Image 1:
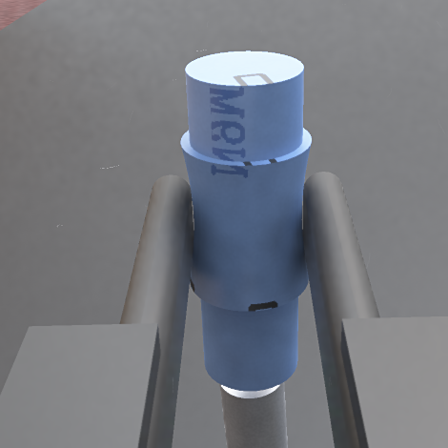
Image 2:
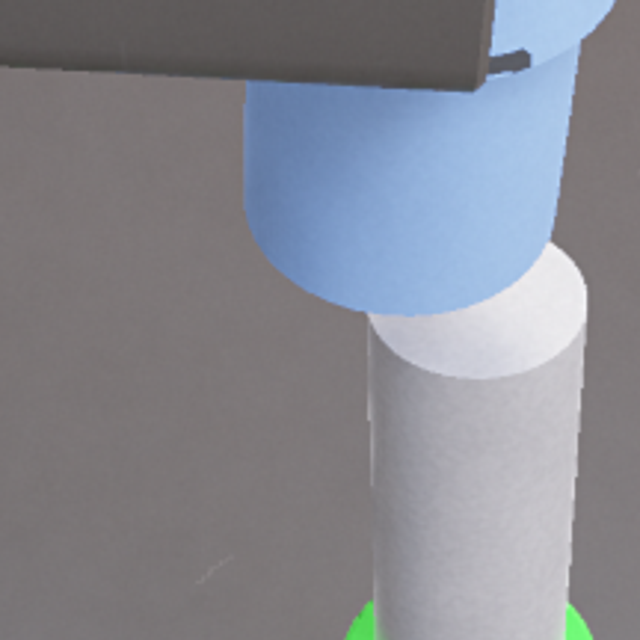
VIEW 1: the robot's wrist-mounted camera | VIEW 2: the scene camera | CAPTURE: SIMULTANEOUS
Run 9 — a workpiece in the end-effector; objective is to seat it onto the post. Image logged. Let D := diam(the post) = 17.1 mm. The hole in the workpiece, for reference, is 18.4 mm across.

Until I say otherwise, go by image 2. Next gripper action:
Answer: Tilt the workpiece's tail end 4 degrees left and 3 degrees to the far side, pivoting on its lower end. Shift the workpiece 6 mm right. Then slide it straight on.
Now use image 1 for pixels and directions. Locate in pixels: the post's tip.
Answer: (251, 374)
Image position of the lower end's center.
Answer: (251, 360)
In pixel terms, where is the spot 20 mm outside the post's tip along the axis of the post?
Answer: (246, 315)
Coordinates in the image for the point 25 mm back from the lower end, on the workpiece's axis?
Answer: (249, 275)
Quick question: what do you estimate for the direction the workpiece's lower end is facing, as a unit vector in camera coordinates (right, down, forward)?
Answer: [0.01, 0.89, 0.46]
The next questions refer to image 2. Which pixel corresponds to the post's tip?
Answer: (476, 298)
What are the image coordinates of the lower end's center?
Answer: (399, 203)
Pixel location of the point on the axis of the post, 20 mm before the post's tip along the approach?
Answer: (481, 97)
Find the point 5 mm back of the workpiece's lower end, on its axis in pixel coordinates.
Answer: (403, 154)
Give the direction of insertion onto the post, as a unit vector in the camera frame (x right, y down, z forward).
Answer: [0.02, 0.60, 0.80]
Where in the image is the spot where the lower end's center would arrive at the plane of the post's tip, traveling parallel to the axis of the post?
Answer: (400, 302)
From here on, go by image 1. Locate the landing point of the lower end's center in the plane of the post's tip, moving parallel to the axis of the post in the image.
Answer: (253, 390)
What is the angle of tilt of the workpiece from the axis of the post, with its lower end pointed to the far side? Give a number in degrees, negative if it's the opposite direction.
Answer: -4
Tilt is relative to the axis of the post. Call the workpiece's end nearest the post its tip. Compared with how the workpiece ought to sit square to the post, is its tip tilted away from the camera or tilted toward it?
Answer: Toward it
